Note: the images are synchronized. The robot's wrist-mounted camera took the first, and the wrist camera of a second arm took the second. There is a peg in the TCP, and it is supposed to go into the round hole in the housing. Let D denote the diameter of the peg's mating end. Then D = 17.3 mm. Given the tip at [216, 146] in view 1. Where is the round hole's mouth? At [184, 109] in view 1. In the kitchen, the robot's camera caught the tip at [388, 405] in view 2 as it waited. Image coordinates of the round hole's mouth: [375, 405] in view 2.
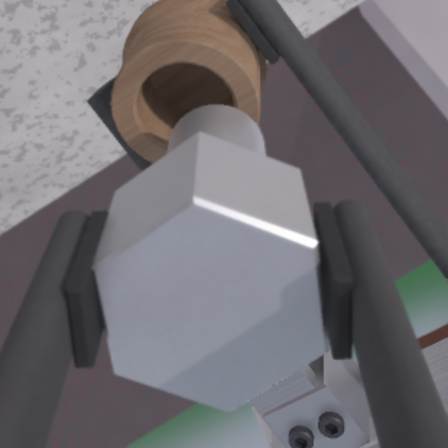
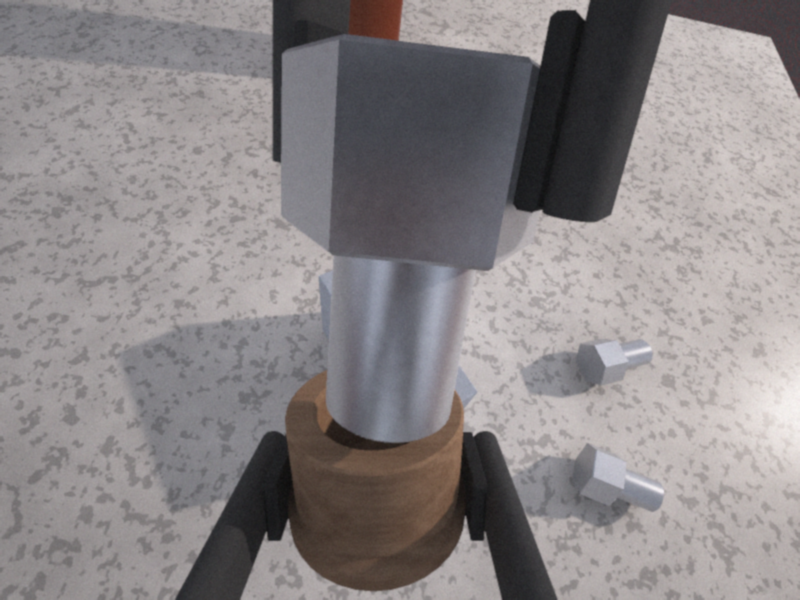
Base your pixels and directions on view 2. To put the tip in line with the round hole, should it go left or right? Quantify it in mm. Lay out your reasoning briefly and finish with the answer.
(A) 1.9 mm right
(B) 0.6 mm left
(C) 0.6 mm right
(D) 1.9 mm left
Tip at [388, 405], round hole at [375, 405]
Gap along the axis ≈ 5.8 mm
Pushed straight in, it lands at [388, 437]
Its miss has a component of 12.5 px right
Scale that way ≈ 6.54 px/mm
Offset = 12.5 / 6.54 = 1.9 mm
Answer: D
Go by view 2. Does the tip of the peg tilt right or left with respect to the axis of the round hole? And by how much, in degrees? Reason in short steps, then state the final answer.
Tip at [388, 405]
30 mm back along its center line: [413, 186]
If it were straight, that would be at [385, 187]
The difference has a component of 29.0 px right
At about 8.83 px/mm, that's 29.0 / 8.83 = 3.3 mm
Its tail end leans asin(3.3 / 30) = 6° that way, so its tip points left
Answer: 6° left
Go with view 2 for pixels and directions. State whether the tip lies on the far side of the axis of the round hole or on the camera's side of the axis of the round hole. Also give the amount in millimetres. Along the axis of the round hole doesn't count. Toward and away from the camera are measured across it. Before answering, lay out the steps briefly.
View 2: tip at [388, 405], round hole at [375, 405]
View 1: tip at [216, 146], round hole at [184, 109]
Let g be the gap along the axis, d the offset away from view 2's camera, and s the offset to the right in view 2
s ≈ 1.9 mm
In view 2 it looks -0.1 mm out along the axis: 0.78 g + 0.62 d - 0.01 s = -0.1
In view 1 it looks 5.5 mm out along the axis: 0.51 g - 0.52 d - 0.69 s = 5.5
Solving: g = 5.8 mm, d = -7.4 mm
Answer: 7.4 mm to the camera's side
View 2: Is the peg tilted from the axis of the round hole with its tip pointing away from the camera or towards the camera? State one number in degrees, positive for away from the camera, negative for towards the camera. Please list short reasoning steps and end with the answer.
If it were straight, the peg would be seen about 52° from end-on
It's seen about 55° from end-on
Its tail end leans 55 - 52 = 3° away from the camera, so its tip points towards the camera
Answer: -3
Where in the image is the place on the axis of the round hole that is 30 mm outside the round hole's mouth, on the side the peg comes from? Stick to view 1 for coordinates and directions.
[162, 213]
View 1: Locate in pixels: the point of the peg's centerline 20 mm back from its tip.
[215, 207]
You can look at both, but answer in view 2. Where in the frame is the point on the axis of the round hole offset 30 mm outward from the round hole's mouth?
[369, 221]
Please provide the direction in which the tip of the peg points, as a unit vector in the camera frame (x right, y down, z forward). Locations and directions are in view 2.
[-0.11, 0.92, 0.37]
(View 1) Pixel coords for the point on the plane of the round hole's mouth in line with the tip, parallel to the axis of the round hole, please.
[218, 130]
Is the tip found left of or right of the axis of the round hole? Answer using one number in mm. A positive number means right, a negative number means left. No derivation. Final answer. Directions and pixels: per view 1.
6.9
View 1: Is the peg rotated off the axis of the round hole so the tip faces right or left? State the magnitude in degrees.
2° left
